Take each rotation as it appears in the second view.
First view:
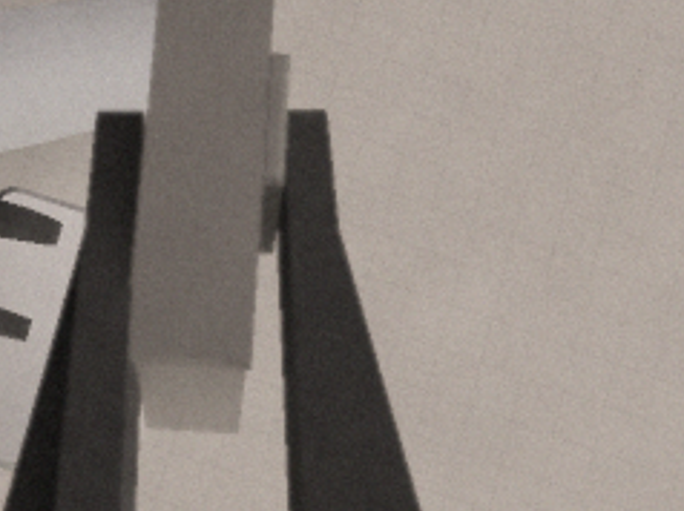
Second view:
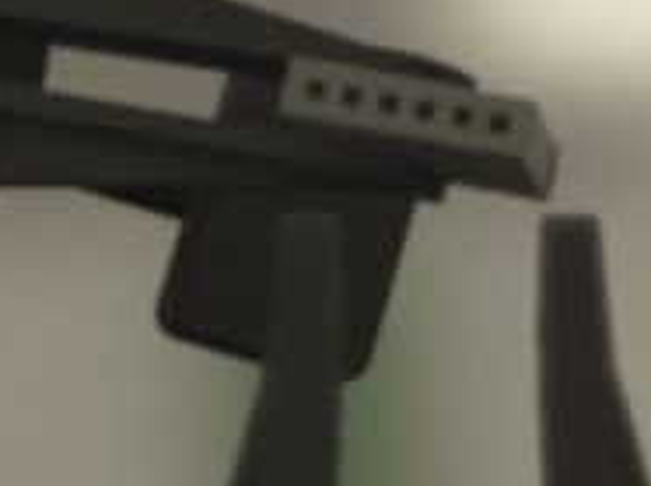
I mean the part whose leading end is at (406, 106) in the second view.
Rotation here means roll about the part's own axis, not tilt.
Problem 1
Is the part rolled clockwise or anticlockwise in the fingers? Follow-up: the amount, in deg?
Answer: 4 degrees anticlockwise

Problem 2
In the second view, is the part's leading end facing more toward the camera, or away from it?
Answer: toward
